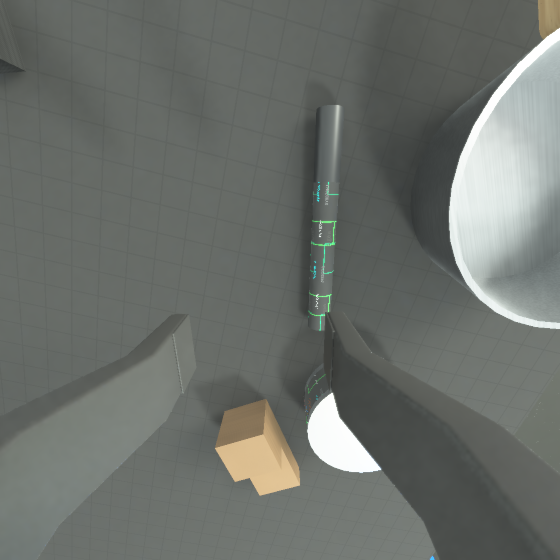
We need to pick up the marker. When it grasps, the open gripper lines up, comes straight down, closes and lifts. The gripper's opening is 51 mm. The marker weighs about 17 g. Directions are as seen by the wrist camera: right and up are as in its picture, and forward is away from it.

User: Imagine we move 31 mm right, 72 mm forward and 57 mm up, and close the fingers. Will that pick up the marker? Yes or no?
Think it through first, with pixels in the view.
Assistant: Open fingertips: (275, 229) and (351, 228)
Their height above the table: 8 mm
Way in: clear.
The fingers overlap it by 8 mm from their tips.
Width at the pads: 15 mm
Once gripped, the pads press on it head-on.
Weight: about 17 g
Center of mass: (323, 230), 1 mm horizontally from the middle of where it's gripped
The pads can hold that.
Answer: Yes
